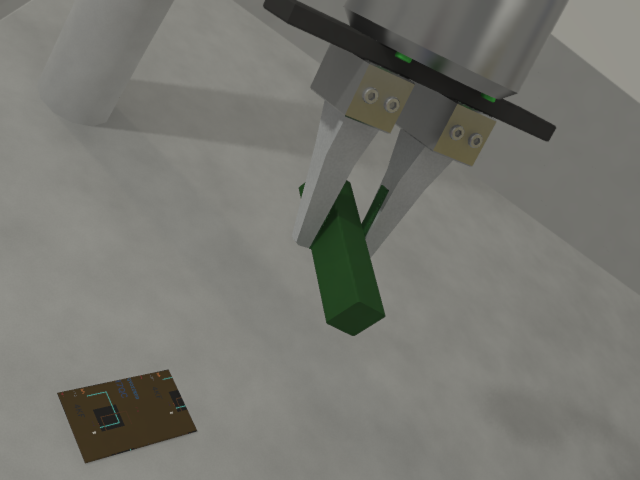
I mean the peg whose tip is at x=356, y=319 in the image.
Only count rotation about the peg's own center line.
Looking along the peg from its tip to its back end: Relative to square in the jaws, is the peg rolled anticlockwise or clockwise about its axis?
clockwise
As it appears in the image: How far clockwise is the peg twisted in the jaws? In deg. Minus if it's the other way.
14
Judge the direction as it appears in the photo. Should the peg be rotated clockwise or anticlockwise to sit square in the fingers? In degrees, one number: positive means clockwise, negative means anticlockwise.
-14
